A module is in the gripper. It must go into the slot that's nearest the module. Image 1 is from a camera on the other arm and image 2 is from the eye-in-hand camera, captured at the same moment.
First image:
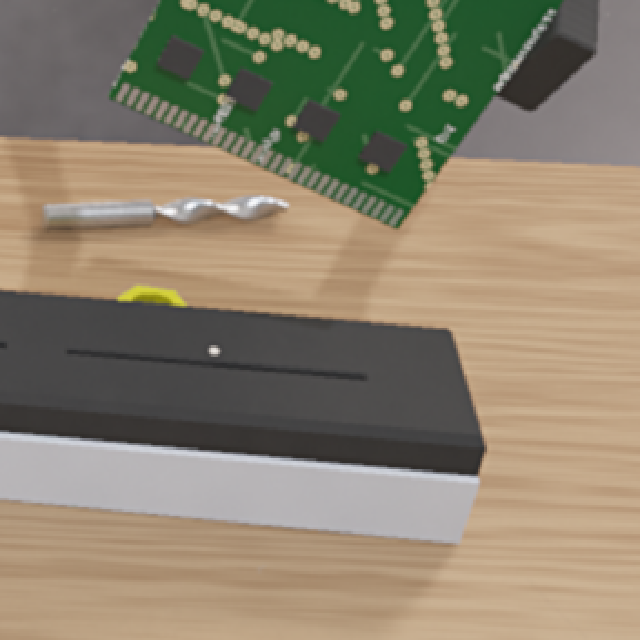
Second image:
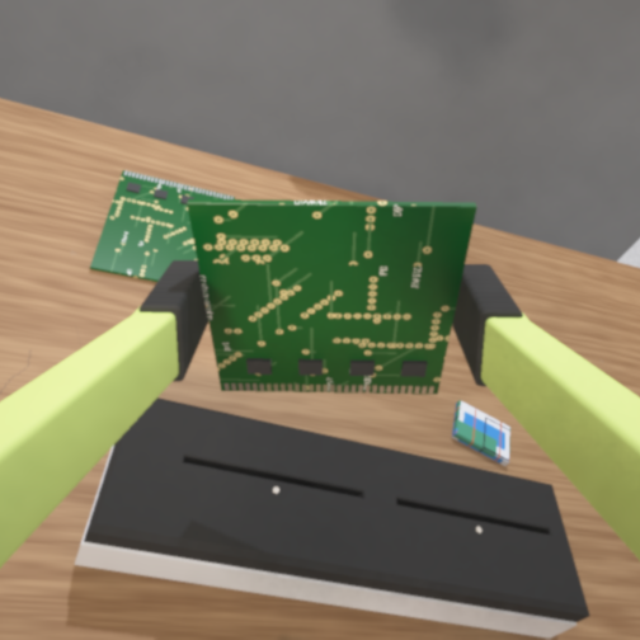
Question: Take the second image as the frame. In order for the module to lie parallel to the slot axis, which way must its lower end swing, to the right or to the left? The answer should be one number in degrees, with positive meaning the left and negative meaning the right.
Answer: 21

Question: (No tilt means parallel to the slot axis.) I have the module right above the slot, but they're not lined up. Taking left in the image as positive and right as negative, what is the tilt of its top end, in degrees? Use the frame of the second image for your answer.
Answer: 21°

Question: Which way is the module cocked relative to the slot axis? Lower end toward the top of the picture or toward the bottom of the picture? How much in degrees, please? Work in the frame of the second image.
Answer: Down, 1°

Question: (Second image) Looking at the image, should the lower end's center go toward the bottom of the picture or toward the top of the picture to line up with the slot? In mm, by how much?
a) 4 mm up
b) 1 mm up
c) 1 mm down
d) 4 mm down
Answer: d
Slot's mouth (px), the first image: (214, 363)
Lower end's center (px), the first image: (254, 163)
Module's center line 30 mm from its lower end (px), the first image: (342, 24)
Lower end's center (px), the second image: (329, 390)
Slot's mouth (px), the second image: (276, 476)
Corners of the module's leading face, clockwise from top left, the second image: (225, 386), (433, 389), (433, 394), (225, 391)
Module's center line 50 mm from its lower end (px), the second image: (330, 267)
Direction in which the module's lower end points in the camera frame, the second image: [0.00, 0.80, 0.60]
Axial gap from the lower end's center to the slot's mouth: 48 mm
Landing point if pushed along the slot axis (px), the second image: (276, 465)
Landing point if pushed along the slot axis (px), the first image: (216, 372)
